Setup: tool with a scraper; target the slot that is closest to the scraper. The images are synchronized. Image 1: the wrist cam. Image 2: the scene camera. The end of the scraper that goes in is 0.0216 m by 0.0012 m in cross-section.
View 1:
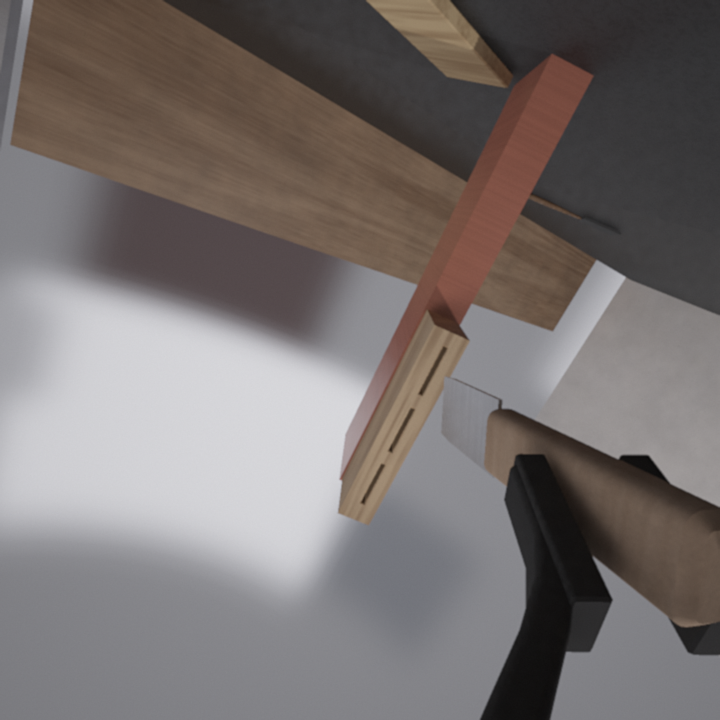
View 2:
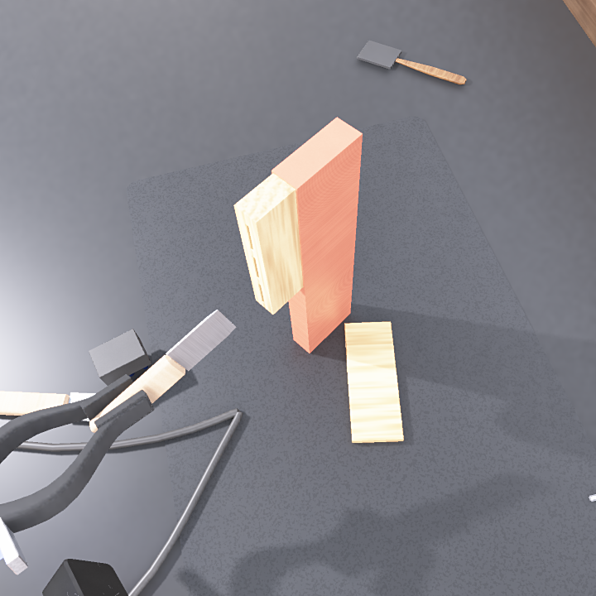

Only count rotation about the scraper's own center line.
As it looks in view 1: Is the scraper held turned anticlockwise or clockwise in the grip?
clockwise
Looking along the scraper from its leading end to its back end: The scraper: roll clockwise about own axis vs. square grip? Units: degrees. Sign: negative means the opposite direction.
-2.3
